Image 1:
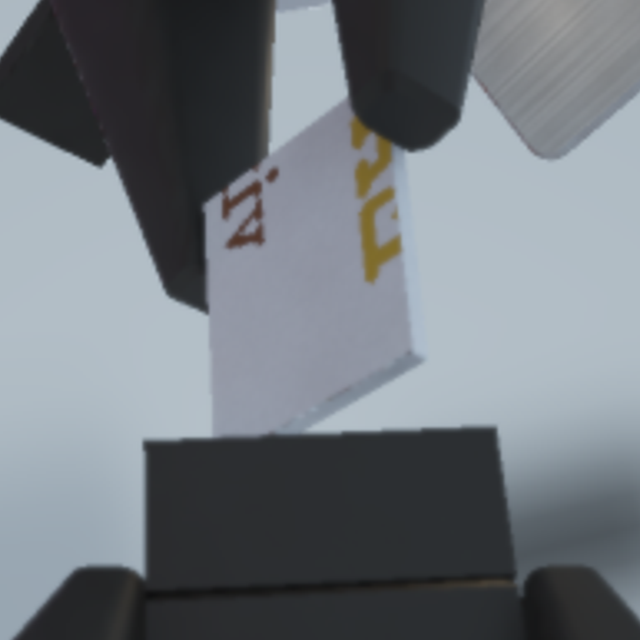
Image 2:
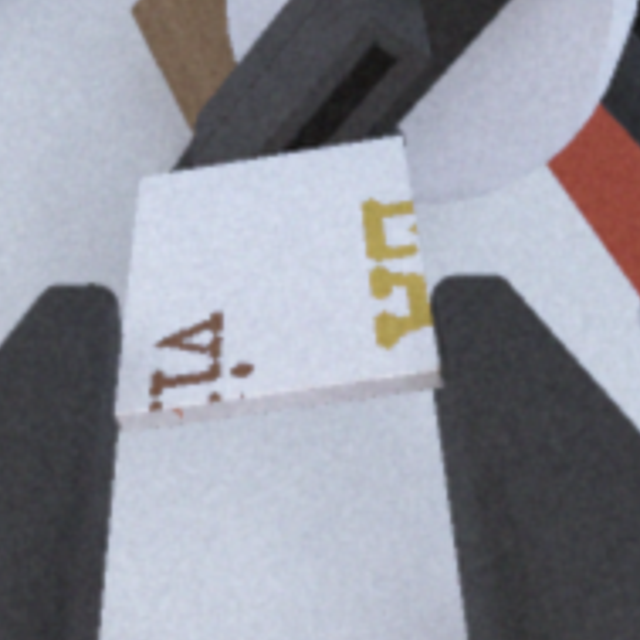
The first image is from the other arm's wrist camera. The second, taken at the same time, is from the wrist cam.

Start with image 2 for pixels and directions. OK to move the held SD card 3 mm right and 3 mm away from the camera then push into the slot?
Not yet. Twist the held SD card 43° counterclockwise, as seen from its tail end. Then make that move, and push it straight in.
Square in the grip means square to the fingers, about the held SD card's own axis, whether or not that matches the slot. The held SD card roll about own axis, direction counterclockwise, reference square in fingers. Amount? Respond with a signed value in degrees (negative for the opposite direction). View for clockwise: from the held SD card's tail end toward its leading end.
9
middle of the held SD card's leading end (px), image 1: [315, 416]
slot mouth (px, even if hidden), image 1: [319, 456]
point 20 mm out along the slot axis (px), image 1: [306, 268]
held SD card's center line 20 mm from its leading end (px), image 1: [302, 240]
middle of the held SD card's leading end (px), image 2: [271, 165]
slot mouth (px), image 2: [305, 150]
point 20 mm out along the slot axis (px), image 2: [312, 275]
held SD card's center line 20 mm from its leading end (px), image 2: [274, 301]
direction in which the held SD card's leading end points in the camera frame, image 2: [-0.01, -0.64, 0.77]
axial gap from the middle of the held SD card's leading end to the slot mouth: 7 mm
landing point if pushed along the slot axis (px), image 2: [270, 126]
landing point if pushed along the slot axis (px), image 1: [320, 482]
